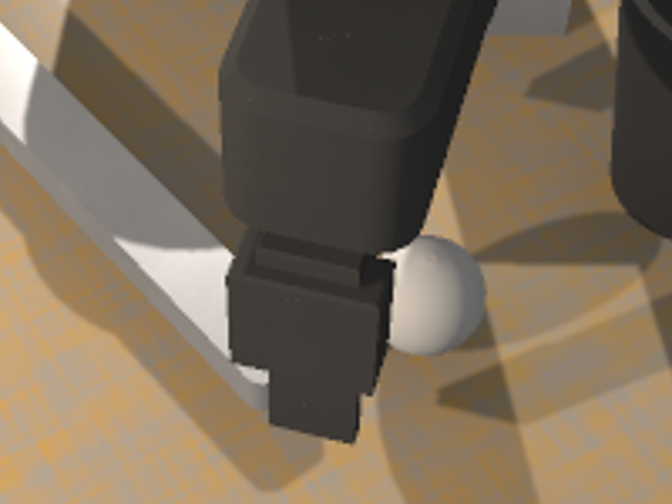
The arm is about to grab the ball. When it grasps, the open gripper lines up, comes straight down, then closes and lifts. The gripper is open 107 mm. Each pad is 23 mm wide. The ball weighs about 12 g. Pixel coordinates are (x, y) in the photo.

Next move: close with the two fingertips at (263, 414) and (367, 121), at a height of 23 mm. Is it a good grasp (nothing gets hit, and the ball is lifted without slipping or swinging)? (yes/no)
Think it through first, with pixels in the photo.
Way in: clear.
Between the pads: nothing. They close 5 mm to the side of it.
Answer: no
